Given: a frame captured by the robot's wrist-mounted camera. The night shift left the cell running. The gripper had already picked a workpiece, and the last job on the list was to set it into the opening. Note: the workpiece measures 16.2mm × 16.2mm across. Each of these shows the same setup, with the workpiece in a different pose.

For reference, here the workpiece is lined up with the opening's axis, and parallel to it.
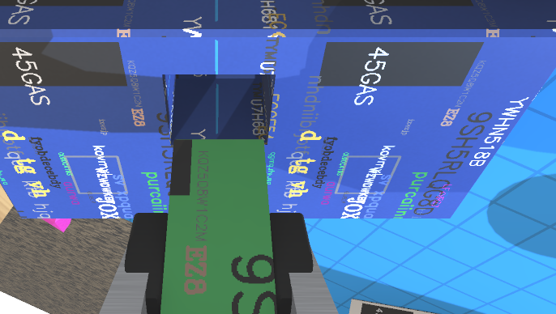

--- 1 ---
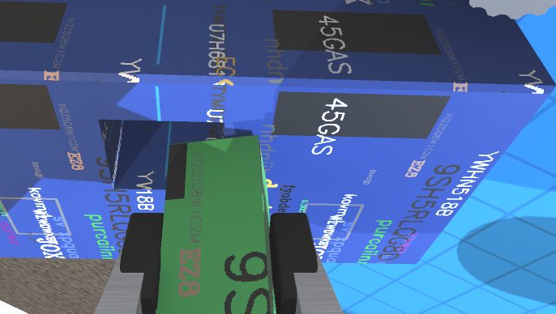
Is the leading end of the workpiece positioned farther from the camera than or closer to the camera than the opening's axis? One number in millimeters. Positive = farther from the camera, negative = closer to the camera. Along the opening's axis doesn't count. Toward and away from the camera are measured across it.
0.4
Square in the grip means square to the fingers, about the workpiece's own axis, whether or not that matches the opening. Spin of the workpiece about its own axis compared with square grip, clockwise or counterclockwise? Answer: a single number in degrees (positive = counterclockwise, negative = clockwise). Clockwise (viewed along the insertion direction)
9.9
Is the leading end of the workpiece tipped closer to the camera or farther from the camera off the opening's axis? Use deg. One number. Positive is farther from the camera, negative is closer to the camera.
0.0
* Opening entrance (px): (164, 158)
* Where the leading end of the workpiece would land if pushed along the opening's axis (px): (220, 161)
